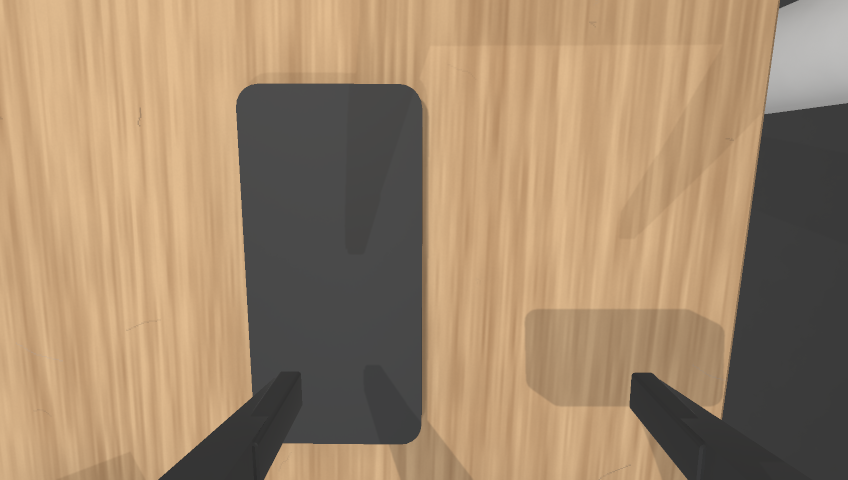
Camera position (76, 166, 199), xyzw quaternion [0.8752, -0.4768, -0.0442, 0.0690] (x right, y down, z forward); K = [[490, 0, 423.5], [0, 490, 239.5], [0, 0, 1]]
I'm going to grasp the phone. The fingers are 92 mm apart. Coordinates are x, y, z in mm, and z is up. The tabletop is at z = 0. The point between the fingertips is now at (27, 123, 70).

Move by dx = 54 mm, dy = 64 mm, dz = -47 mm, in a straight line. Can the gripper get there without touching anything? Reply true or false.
true

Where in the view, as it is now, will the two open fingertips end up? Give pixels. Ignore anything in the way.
(256, 112) and (519, 111)

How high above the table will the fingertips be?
23 mm

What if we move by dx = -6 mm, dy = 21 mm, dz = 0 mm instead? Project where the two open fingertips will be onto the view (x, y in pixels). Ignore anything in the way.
(225, 368) and (554, 369)

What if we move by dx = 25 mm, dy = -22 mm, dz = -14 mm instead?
(418, 339) and (720, 340)

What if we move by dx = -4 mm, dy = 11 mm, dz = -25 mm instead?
(286, 346) and (564, 346)
